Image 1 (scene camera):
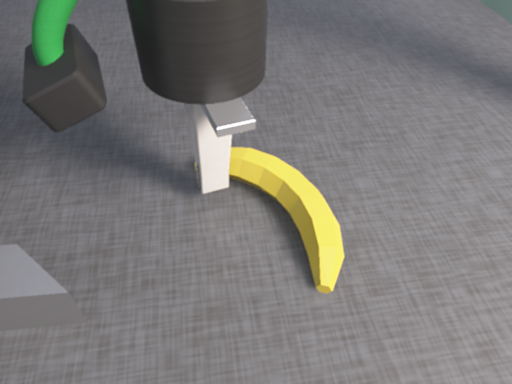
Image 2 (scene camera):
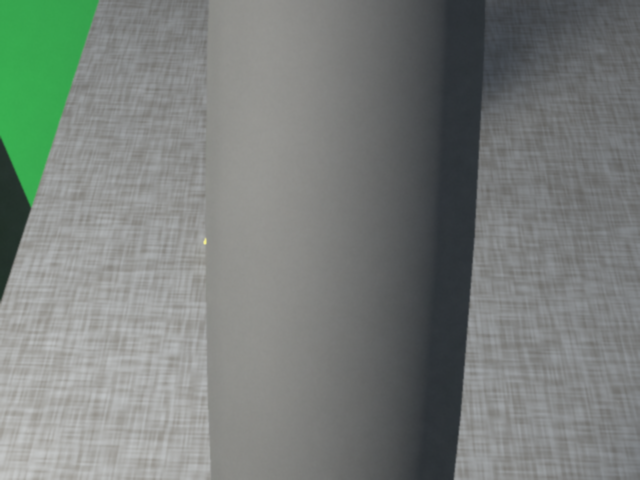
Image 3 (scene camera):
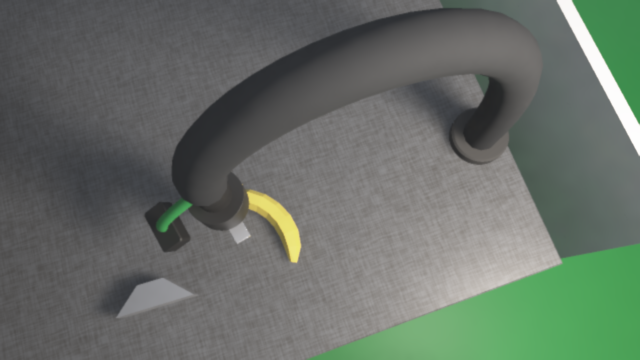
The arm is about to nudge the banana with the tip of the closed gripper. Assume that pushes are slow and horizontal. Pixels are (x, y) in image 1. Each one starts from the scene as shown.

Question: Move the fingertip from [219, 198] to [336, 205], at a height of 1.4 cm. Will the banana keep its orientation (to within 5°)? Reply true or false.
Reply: false

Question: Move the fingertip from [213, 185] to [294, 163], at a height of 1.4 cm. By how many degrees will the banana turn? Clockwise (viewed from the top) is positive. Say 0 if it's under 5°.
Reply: 43

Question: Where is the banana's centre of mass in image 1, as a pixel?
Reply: [281, 194]
